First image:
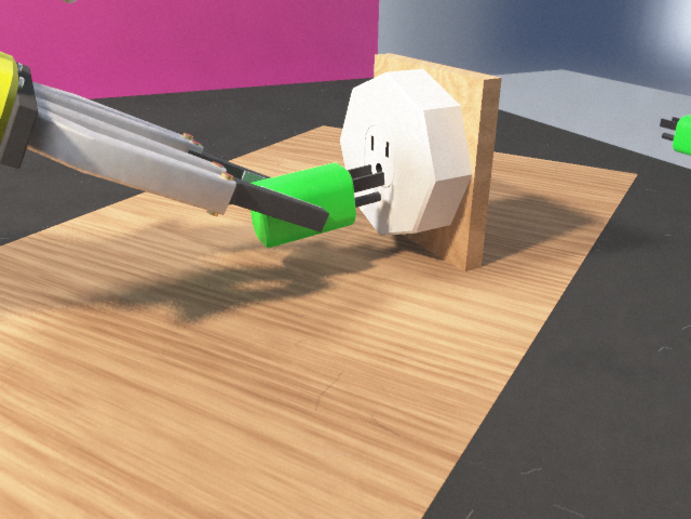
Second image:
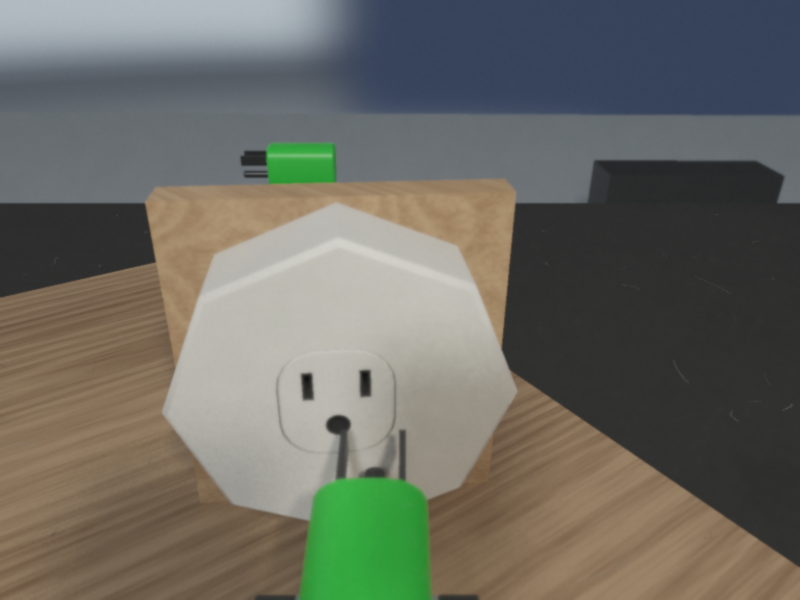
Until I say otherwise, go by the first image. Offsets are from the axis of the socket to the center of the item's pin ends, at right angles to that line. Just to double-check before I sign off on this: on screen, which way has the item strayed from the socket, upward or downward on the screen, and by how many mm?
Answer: Downward, 13 mm

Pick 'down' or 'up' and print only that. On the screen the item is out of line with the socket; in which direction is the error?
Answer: down

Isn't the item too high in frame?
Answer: No

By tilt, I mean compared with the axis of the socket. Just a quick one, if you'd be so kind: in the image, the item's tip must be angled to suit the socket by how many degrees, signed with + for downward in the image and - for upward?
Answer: +4°

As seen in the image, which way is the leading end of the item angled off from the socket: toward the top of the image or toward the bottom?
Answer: top

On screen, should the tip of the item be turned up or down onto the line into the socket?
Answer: down

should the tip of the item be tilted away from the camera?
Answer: yes

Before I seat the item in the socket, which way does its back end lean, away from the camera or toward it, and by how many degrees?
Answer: Away from the camera, by 8 degrees.

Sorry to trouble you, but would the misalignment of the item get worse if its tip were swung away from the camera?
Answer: No

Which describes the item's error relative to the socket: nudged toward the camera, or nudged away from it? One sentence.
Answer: It's nudged toward the camera.

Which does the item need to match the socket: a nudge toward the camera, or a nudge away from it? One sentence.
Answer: It needs a nudge away from the camera.

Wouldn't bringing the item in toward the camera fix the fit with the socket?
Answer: No
